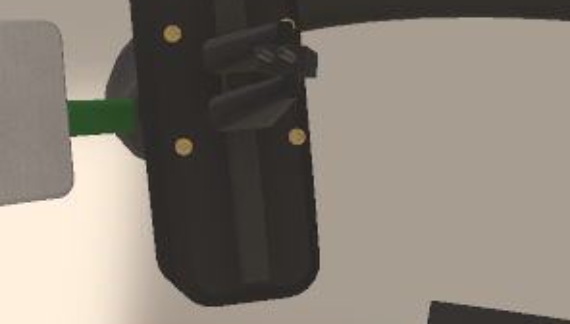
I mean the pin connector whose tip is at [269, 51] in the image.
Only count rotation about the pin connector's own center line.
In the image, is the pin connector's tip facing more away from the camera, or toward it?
Toward
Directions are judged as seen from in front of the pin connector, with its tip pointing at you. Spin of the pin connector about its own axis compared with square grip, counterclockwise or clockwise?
Clockwise
